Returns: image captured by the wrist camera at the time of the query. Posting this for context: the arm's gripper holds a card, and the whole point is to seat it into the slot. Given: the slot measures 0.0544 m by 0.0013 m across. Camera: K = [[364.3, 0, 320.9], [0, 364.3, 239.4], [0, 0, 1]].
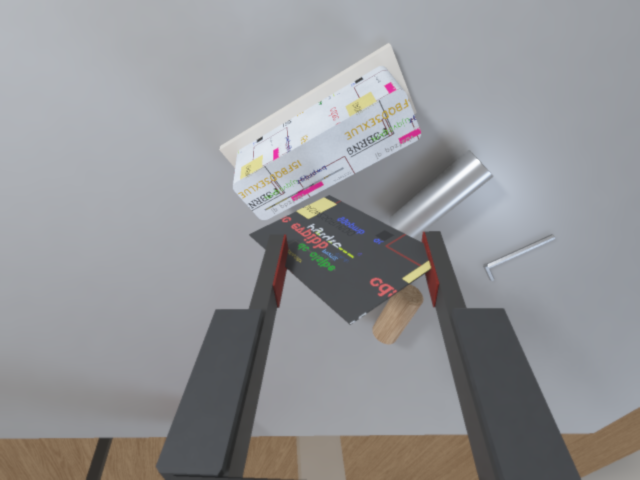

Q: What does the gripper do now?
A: Swing the card's rear end 29° left and 11° away from the camera, pivoting on its tip. Roll it 23° counterclockwise, as seen from its rear end. Move the card 8.2 mm right and 4.0 mm towards the camera. Then push it straight in.
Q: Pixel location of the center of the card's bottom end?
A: (291, 214)
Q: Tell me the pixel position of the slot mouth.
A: (303, 189)
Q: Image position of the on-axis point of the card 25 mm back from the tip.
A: (316, 230)
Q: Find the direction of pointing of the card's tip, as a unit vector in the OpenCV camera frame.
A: [-0.57, -0.39, 0.72]
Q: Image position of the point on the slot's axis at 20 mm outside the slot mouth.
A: (305, 209)
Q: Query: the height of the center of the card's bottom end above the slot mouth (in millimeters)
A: 17.3
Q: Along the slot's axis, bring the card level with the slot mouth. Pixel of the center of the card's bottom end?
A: (289, 196)
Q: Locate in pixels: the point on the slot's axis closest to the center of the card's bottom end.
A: (305, 207)
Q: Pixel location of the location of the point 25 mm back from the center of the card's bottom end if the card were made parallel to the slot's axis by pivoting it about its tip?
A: (293, 243)
